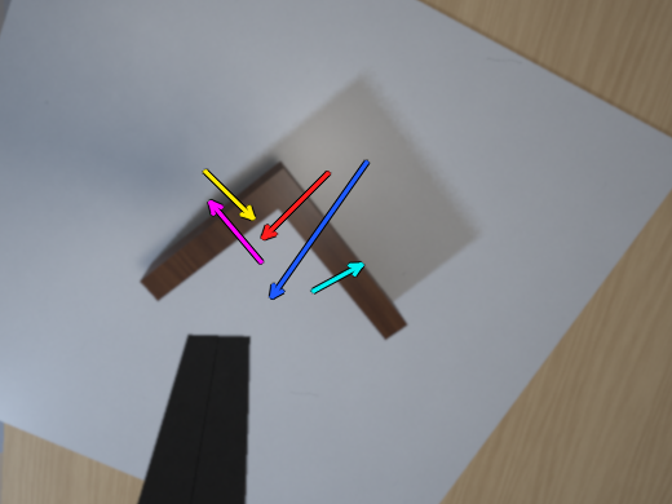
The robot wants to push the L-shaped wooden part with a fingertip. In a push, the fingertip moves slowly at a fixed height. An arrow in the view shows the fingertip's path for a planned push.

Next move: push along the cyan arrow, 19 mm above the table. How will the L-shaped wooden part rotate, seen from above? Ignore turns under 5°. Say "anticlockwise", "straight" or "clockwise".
anticlockwise
